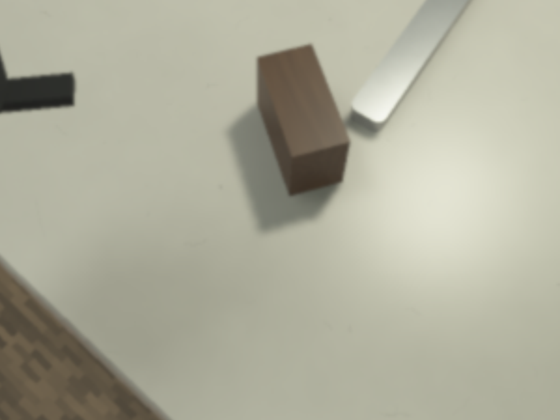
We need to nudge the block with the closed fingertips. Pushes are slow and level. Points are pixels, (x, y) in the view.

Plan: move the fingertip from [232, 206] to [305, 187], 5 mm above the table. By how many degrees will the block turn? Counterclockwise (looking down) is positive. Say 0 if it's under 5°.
41
